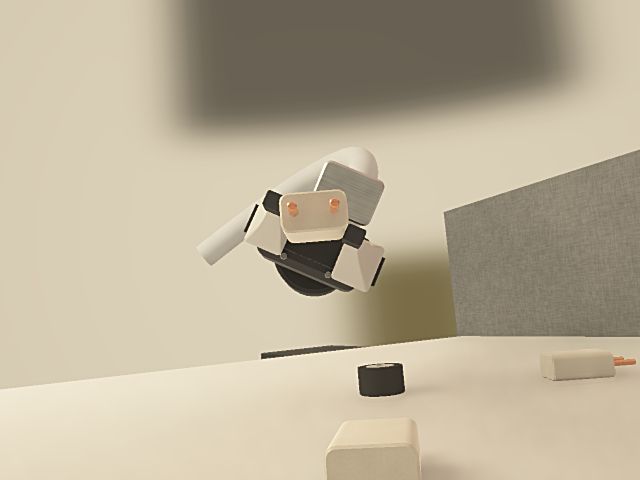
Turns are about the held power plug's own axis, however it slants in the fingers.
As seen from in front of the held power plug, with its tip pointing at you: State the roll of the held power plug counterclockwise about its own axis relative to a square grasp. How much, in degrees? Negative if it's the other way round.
28
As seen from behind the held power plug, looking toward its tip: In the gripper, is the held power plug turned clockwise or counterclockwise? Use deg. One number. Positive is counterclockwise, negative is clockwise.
-28
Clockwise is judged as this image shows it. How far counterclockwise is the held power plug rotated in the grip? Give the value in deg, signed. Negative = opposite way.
28
